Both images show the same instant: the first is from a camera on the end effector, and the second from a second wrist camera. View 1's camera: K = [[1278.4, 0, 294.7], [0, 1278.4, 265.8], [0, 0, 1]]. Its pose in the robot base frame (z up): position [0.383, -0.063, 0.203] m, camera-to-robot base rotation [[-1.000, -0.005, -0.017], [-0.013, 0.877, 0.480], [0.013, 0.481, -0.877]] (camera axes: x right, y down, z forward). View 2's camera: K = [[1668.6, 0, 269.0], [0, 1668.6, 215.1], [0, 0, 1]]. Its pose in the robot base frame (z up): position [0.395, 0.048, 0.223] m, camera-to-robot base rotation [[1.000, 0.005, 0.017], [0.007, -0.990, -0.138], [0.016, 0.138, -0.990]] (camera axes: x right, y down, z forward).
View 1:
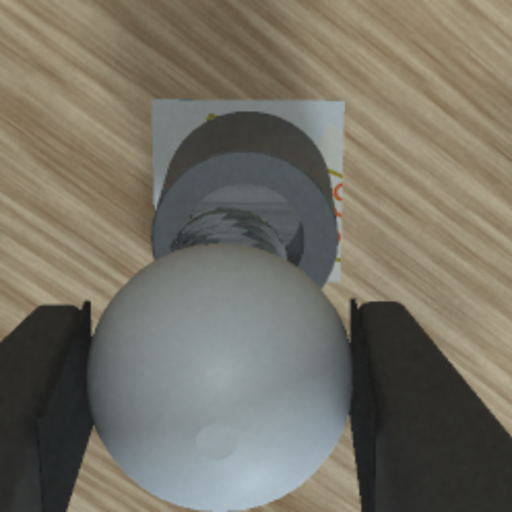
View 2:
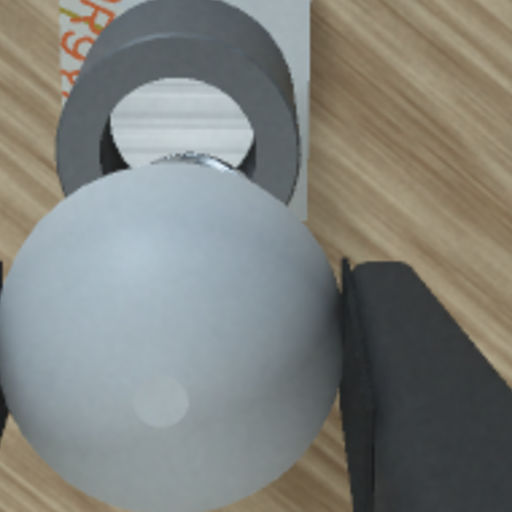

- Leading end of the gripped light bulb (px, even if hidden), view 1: x=227, y=261
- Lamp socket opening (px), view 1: x=244, y=241
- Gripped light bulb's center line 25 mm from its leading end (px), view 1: x=223, y=336
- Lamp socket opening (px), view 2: x=178, y=154
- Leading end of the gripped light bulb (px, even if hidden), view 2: x=190, y=225
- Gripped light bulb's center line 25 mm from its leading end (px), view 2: x=178, y=298
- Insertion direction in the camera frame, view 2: [-0.01, -0.29, 0.96]
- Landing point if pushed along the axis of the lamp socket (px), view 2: x=195, y=179
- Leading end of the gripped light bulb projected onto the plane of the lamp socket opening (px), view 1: x=231, y=222
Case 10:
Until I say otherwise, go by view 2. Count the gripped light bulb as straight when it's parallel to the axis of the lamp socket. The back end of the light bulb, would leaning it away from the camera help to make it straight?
Yes
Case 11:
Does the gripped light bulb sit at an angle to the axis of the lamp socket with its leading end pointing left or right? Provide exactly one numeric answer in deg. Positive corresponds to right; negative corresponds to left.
1
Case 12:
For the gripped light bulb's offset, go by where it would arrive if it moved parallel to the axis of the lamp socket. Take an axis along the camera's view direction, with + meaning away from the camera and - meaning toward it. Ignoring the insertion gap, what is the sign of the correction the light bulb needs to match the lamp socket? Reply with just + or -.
-
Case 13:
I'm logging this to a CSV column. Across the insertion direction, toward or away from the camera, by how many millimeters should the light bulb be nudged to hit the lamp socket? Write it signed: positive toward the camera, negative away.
2.7
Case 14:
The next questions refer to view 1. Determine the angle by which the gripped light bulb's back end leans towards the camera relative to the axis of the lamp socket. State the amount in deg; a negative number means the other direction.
-2
